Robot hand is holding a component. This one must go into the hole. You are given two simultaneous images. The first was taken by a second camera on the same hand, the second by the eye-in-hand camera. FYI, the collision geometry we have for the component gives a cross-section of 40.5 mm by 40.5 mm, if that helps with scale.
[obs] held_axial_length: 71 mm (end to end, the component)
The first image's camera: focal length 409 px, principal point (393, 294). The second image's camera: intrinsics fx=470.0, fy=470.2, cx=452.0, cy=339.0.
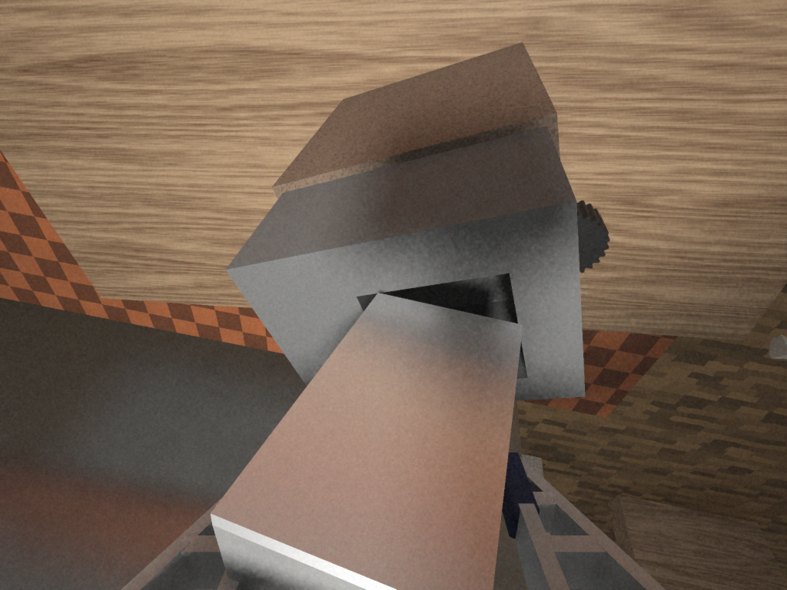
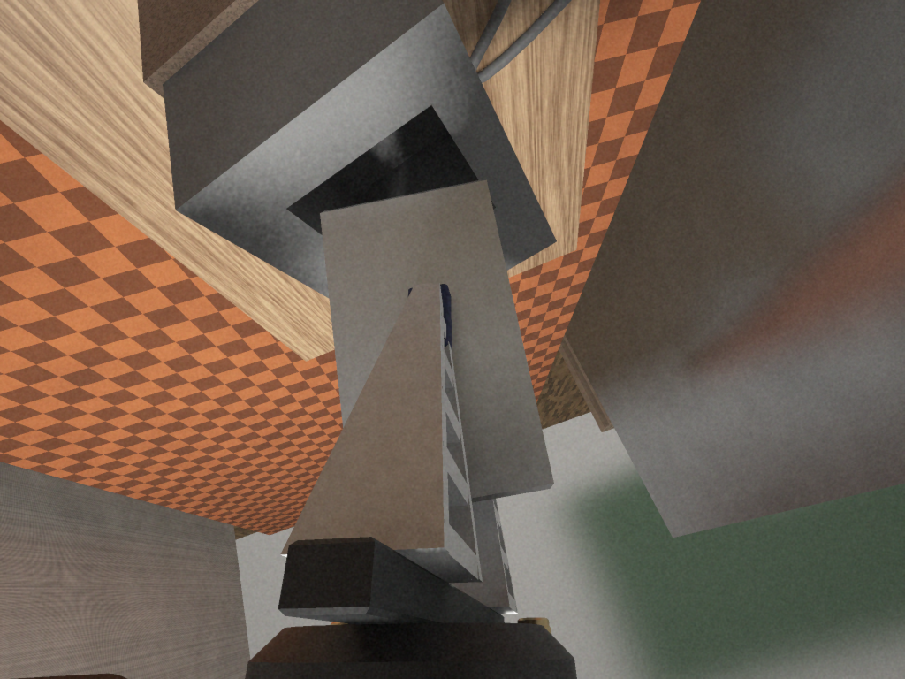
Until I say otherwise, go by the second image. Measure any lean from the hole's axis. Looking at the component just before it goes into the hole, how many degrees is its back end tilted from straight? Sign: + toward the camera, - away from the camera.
-10°
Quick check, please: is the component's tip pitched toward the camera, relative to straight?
Yes
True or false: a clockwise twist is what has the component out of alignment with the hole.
True
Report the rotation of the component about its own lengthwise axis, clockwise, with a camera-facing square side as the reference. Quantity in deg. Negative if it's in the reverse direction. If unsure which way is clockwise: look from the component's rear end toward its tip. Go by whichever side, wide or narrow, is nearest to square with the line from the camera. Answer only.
-4
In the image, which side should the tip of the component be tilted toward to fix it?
Left
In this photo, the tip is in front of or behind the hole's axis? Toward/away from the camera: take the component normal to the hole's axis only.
Behind
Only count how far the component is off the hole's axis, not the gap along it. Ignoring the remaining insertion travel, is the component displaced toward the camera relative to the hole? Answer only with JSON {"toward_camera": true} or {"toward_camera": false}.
{"toward_camera": false}
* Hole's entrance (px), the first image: (446, 339)
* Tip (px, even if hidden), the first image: (439, 363)
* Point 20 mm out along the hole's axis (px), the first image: (442, 391)
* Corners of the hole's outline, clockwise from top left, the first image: (356, 296), (509, 273), (527, 377), (400, 387)
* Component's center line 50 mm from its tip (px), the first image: (382, 514)
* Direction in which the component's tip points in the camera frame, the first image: [0.32, -0.47, 0.82]
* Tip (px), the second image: (415, 233)
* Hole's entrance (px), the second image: (401, 208)
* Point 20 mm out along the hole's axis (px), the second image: (423, 261)
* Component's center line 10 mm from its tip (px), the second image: (420, 266)
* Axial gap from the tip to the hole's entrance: 9.3 mm
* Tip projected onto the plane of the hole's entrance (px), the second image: (405, 210)
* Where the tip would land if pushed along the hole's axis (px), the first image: (441, 340)
